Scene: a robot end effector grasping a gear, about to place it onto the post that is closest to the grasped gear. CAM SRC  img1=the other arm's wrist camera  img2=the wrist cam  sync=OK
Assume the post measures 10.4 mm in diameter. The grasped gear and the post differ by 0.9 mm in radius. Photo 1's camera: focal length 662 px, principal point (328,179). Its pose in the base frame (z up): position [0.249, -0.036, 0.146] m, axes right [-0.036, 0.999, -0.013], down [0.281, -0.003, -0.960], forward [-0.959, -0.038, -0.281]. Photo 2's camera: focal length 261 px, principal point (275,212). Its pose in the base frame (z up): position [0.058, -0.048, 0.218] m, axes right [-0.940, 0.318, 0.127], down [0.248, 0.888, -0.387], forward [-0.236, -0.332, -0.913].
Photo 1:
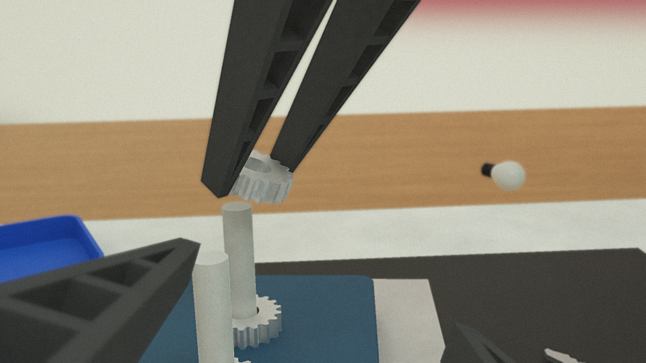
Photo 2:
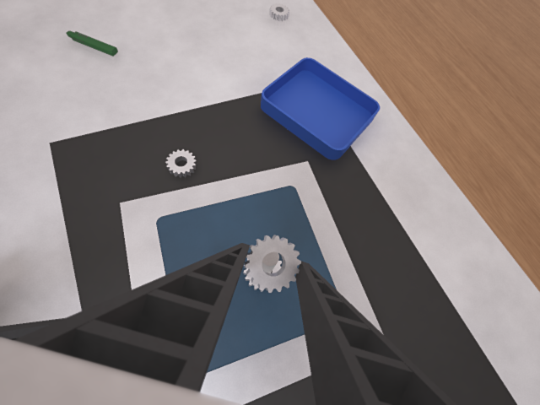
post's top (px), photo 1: (236,206)
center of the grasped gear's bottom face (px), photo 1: (247,183)
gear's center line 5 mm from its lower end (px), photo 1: (252,170)
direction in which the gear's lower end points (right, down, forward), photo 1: [-0.35, 0.88, 0.33]
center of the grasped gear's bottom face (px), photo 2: (271,261)
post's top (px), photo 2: (270,256)
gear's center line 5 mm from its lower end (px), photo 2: (273,263)
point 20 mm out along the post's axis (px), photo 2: (274,247)
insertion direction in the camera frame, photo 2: [-0.13, 0.39, 0.91]
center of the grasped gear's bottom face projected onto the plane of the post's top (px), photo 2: (269,265)
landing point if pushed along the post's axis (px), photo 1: (248,207)
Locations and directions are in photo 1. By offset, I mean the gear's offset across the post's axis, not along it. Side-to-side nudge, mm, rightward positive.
-4.1 mm
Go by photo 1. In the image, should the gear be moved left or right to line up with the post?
Left
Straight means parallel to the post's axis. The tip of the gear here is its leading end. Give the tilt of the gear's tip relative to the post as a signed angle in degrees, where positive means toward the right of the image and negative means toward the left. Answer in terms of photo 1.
-20°
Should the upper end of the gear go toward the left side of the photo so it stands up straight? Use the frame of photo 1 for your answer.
Yes
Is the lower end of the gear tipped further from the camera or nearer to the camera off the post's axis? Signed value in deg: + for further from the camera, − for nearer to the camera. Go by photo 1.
7
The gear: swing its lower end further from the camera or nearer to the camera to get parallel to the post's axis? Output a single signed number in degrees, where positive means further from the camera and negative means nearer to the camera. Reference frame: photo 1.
-7
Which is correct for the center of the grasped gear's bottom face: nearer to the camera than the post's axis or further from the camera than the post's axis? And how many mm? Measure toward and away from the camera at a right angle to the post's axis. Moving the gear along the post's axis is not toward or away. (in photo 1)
nearer, 2.5 mm
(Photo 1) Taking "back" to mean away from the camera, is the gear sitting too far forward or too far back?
too far forward
